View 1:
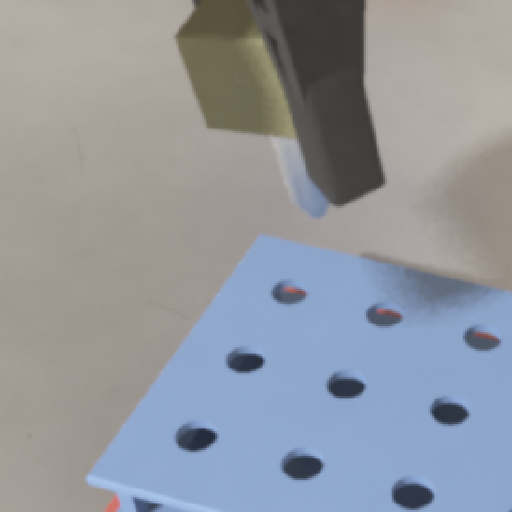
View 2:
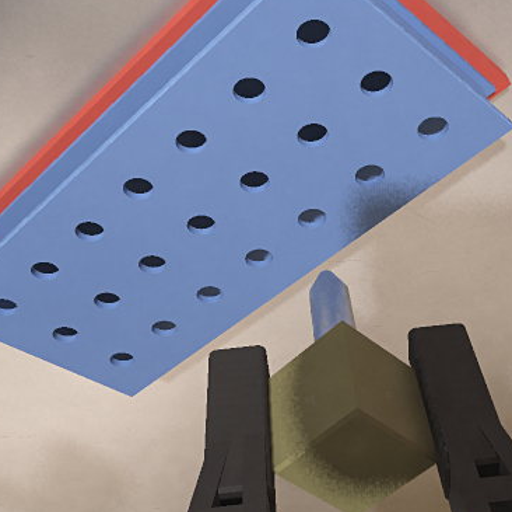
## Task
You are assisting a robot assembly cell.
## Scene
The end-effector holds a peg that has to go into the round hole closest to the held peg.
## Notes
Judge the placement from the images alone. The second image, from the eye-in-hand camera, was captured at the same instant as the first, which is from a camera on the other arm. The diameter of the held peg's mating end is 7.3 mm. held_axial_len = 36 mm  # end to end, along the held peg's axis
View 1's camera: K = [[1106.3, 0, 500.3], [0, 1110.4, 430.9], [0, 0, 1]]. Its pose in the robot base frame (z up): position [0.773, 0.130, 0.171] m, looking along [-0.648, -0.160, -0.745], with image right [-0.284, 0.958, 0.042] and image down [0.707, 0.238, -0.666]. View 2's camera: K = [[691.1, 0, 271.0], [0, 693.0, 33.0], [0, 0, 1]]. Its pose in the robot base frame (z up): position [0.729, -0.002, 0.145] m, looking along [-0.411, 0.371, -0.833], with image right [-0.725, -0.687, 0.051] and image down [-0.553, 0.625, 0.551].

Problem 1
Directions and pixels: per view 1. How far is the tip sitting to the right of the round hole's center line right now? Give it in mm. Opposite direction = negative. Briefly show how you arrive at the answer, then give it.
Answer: Tip at (318, 212), round hole at (346, 384)
Gap along the axis ≈ 41.6 mm
Pushed straight in, it lands at (336, 395)
Its miss has a component of 11.2 px left
Scale that way ≈ 5.42 px/mm
Offset = 11.2 / 5.42 = 2.1 mm
Answer: -2.1

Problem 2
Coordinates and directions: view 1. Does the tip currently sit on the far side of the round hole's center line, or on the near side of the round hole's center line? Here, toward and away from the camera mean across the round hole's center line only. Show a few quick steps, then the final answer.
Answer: View 1: tip at (318, 212), round hole at (346, 384)
View 2: tip at (326, 275), round hole at (312, 135)
Let g be the gap along the axis, d the offset away from view 1's camera, and s the offset to the right in view 1
s ≈ -2.1 mm
In view 1 it looks 27.2 mm out along the axis: 0.7 g + 0.71 d + 0.01 s = 27.2
In view 2 it looks -1.4 mm across the axis (right is positive): 0.9 d - 0.44 s = -1.4
Solving: g = 41.5 mm, d = -2.6 mm
Answer: Near side

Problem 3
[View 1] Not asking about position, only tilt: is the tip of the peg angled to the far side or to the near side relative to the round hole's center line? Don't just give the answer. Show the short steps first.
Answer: If it were straight, the peg would be seen about 53° from end-on
It's seen about 51° from end-on
Its back end leans 53 - 51 = 2° to the near side, so its tip points to the far side
Answer: Far side

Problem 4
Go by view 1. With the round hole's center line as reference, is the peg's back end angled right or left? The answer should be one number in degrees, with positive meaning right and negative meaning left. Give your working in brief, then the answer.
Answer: Tip at (318, 212)
20 mm back along its center line: (287, 105)
If it were straight, that would be at (306, 98)
The difference has a component of 20.1 px left
At about 7.06 px/mm, that's 20.1 / 7.06 = 2.8 mm
Its back end leans asin(2.8 / 20) = 8° that way, so its tip points right
Answer: -8
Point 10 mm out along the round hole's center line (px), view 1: (343, 345)
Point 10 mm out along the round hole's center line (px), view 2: (317, 165)
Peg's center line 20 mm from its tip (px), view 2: (340, 368)
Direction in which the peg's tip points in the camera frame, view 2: [-0.04, -0.42, 0.91]
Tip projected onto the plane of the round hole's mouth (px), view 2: (305, 126)

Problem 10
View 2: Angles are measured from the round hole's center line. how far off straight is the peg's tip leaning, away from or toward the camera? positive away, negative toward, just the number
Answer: +9°
